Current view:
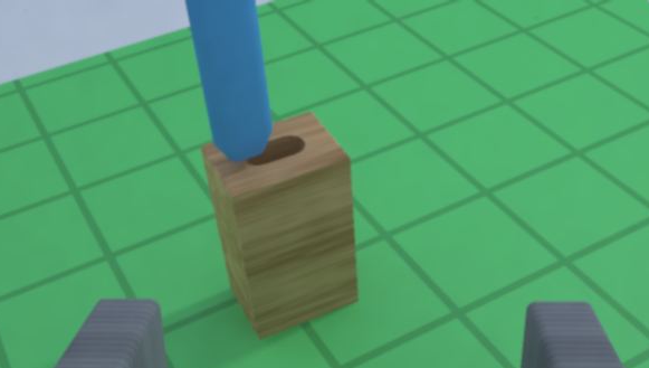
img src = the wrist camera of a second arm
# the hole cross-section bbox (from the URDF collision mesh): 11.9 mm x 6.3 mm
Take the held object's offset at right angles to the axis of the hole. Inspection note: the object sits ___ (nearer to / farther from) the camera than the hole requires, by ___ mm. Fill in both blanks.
Nearer to, 1.5 mm

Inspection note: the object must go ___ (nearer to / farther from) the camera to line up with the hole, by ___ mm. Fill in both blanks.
Farther from, 1.5 mm

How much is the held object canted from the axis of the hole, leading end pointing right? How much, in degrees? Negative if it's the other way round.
0

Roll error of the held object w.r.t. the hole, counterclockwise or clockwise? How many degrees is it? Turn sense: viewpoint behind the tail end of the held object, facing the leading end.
3 deg counterclockwise

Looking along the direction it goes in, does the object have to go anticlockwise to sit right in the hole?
No
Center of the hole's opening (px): [273, 150]
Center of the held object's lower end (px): [246, 153]
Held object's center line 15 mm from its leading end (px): [234, 79]
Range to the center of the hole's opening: 14.8 cm
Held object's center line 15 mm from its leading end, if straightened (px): [234, 79]
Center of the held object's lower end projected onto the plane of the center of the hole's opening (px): [247, 158]
